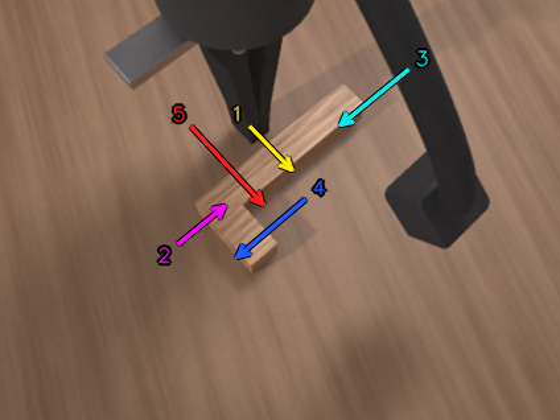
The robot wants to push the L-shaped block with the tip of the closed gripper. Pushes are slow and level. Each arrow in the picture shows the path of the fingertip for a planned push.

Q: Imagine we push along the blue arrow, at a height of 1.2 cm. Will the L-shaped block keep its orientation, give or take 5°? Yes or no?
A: No
